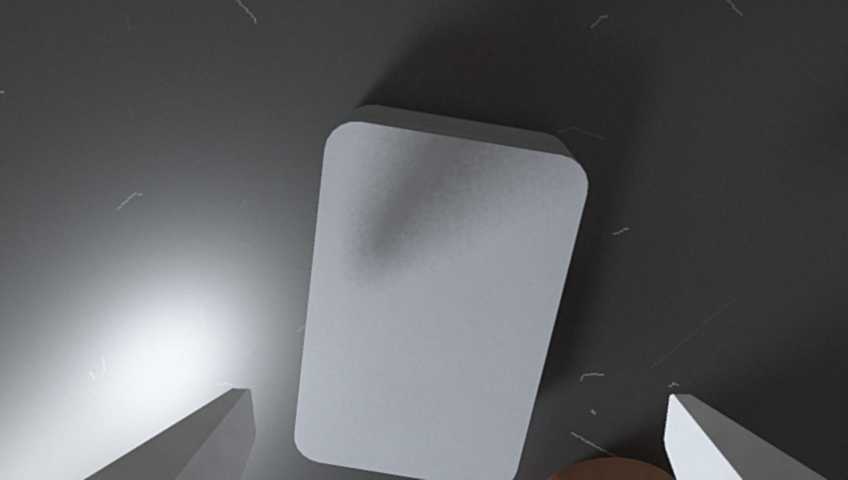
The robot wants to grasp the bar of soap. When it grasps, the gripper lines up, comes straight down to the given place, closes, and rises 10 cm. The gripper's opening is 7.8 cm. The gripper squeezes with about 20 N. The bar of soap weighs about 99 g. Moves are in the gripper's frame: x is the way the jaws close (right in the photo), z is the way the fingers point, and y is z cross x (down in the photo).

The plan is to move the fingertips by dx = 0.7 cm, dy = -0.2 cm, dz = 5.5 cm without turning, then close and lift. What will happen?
A finger hits the bar of soap on the way in.

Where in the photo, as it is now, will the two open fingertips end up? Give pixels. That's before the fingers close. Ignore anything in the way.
(340, 286) and (633, 287)

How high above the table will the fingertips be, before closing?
0.0 cm
